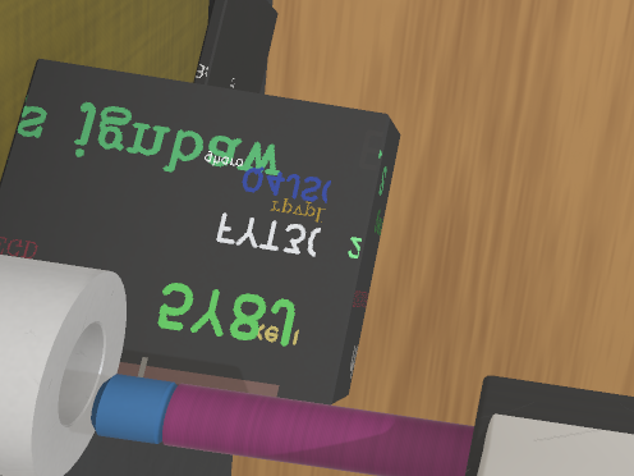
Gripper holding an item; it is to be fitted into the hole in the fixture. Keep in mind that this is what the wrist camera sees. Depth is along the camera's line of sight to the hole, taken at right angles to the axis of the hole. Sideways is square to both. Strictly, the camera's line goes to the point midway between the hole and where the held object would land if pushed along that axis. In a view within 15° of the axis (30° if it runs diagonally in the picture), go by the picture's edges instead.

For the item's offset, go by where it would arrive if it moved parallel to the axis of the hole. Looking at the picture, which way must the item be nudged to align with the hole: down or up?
Up
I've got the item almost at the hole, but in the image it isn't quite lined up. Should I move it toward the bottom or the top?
top
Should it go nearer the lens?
No
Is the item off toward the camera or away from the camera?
toward the camera
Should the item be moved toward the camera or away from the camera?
away from the camera
